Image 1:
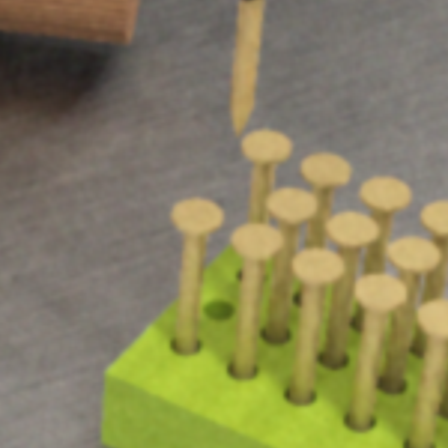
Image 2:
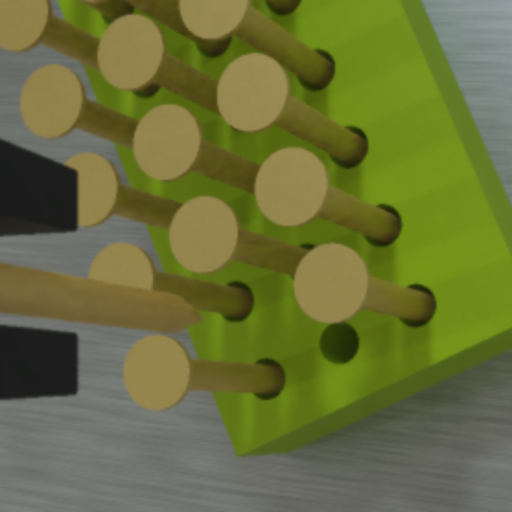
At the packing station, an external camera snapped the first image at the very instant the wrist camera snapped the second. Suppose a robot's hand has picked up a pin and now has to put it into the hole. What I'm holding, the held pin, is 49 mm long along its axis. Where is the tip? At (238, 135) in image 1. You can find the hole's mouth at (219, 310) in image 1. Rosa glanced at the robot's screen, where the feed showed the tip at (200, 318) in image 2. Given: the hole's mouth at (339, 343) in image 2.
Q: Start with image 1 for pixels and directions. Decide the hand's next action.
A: It's lined up and straight, so push it straight in.
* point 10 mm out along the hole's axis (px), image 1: (223, 271)
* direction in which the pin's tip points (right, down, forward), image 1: [-0.01, 0.63, 0.78]
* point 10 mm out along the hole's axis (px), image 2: (312, 339)
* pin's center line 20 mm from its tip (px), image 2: (102, 303)
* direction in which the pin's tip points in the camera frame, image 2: [0.33, 0.00, 0.94]
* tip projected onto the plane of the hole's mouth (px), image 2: (340, 339)
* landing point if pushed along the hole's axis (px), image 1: (220, 312)
